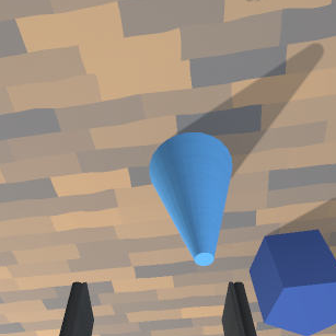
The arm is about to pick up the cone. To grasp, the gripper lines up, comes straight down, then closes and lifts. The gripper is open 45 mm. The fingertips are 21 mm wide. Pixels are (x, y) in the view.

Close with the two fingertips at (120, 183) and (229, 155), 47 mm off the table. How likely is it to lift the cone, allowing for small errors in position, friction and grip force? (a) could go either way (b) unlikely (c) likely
b
